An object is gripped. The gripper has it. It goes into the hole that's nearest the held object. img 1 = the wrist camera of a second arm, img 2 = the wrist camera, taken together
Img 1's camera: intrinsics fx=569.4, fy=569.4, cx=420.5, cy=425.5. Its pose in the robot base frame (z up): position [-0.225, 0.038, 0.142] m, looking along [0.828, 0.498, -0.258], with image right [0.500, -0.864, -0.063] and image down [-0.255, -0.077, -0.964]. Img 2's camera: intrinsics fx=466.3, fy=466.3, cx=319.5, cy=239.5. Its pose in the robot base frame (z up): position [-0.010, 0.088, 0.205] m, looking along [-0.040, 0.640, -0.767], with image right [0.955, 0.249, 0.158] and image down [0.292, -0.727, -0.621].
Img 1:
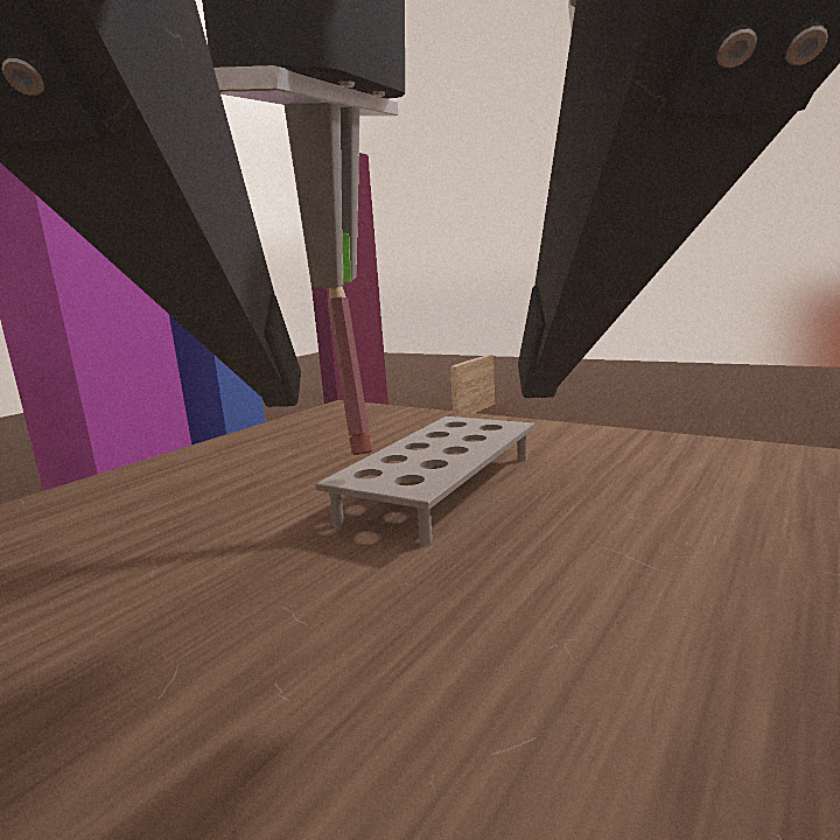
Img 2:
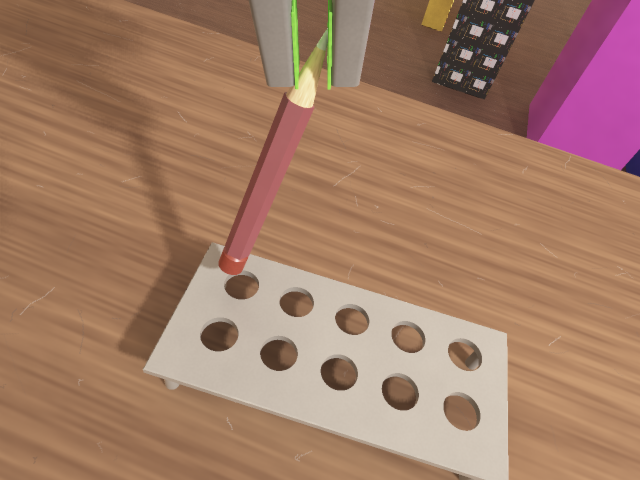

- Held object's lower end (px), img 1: [362, 454]
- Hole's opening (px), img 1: [367, 473]
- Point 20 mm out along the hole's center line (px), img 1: [363, 429]
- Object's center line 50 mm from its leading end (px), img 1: [343, 336]
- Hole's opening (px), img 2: [241, 284]
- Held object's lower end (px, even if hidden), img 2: [230, 267]
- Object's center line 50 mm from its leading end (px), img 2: [279, 149]
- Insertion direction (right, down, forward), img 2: [-0.16, 0.62, 0.77]
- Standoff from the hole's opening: 10.4 mm
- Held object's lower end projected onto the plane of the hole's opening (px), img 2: [229, 283]
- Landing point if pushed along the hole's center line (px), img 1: [364, 477]
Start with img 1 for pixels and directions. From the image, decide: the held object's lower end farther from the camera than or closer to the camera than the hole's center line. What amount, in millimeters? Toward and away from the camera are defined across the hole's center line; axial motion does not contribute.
Closer, 4.1 mm
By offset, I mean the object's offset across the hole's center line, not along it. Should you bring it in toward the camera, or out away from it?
Out away from it
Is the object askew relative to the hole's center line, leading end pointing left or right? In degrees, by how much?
Right, 4 deg
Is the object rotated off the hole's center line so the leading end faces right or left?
Right
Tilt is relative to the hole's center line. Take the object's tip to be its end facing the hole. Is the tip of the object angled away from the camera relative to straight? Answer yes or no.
no
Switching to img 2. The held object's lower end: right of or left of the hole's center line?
Left
